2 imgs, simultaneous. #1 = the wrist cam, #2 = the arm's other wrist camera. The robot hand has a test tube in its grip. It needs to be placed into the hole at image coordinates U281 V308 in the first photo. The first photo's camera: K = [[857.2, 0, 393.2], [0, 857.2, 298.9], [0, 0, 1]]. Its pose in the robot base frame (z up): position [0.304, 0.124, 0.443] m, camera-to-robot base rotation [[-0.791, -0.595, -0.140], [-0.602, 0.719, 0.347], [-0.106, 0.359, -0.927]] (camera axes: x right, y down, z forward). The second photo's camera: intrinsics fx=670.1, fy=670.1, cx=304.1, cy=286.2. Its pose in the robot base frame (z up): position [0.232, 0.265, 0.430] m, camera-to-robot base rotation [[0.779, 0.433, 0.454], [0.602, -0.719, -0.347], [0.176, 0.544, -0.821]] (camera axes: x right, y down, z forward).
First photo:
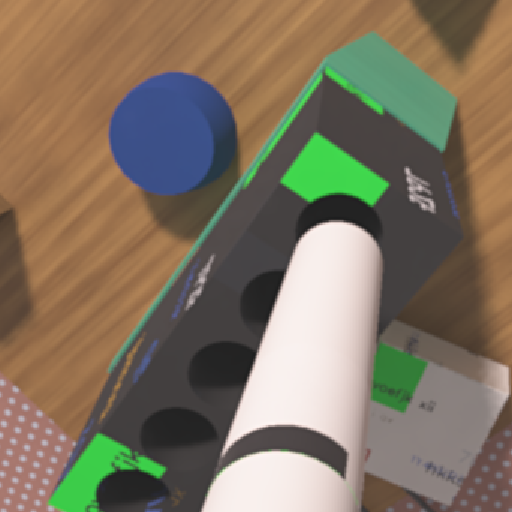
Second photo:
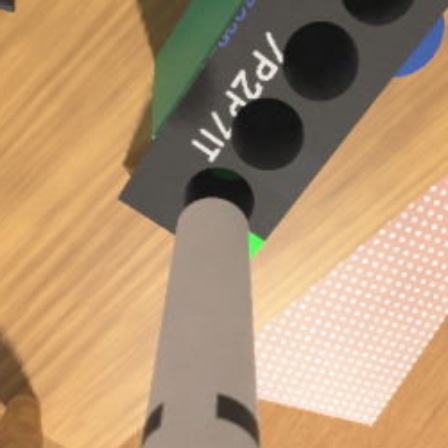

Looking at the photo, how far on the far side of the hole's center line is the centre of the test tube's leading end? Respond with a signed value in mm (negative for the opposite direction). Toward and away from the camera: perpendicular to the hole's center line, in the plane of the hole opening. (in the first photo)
-24.2
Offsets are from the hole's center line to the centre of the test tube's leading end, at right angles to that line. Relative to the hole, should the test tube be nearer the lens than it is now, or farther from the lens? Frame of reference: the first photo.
Farther
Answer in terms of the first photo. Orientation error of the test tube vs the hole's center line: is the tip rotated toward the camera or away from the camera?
Away
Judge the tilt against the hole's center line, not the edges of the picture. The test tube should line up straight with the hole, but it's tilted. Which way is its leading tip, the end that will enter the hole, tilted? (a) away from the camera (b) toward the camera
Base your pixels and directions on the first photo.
a
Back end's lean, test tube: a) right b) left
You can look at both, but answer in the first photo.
b
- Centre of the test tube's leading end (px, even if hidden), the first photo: [338, 262]
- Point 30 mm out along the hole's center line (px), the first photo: [271, 368]
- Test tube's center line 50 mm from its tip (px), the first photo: [315, 367]
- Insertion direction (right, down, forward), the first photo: [-0.04, -0.46, 0.89]
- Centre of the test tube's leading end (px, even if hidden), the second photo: [213, 229]
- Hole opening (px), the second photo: [267, 134]
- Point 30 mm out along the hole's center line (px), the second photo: [265, 164]
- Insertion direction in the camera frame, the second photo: [-0.04, -0.46, 0.89]
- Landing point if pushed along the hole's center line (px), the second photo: [218, 205]
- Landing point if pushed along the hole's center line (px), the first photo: [340, 229]
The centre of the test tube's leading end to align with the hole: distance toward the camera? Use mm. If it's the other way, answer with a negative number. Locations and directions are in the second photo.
24.6
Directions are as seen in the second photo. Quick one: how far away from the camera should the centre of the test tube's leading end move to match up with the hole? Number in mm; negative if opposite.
-24.6
